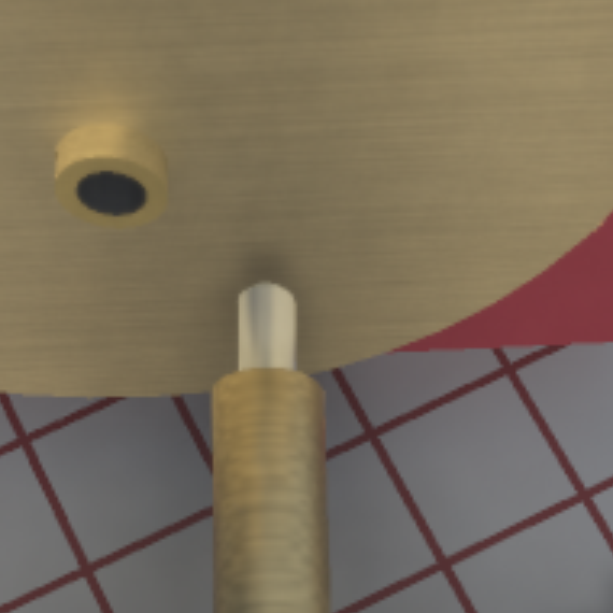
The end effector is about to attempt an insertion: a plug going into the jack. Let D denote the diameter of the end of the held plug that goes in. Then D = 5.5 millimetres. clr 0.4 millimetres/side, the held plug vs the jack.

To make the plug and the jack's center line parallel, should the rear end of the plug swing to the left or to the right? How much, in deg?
0°
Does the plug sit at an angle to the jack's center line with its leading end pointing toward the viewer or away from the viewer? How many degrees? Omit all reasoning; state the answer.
0°
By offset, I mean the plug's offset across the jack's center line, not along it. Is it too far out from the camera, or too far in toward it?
Too far out from the camera, 10.1 mm.
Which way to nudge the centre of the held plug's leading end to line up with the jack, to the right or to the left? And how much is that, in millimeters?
14.2 mm left
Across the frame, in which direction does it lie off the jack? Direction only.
right
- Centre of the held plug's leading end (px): (266, 293)
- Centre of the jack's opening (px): (111, 193)
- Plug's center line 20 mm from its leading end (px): (270, 482)
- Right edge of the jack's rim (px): (147, 195)
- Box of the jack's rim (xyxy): [76, 170, 147, 215]
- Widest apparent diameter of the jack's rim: 72 px
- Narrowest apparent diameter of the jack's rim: 44 px
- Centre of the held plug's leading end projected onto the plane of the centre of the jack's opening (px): (265, 267)
